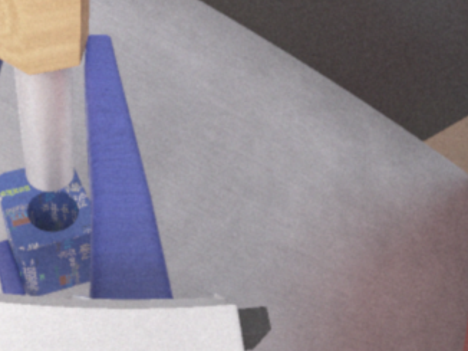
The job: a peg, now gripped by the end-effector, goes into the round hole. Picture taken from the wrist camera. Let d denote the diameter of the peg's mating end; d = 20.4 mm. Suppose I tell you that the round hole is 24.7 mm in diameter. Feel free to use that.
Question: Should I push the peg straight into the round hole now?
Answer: Yes. It's lined up and straight, so slide it straight in.
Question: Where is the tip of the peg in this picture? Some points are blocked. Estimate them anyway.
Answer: (50, 175)
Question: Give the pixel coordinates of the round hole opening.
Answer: (52, 210)
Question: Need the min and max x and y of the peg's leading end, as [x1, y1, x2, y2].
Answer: [31, 161, 69, 190]
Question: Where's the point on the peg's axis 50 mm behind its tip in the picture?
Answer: (44, 85)
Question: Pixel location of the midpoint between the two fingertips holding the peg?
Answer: (43, 49)
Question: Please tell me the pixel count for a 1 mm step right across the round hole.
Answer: 2.1
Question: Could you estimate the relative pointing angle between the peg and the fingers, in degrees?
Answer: 90°
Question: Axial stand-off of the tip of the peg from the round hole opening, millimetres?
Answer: 26.1 mm
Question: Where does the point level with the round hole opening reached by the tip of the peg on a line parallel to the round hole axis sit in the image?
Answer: (52, 210)
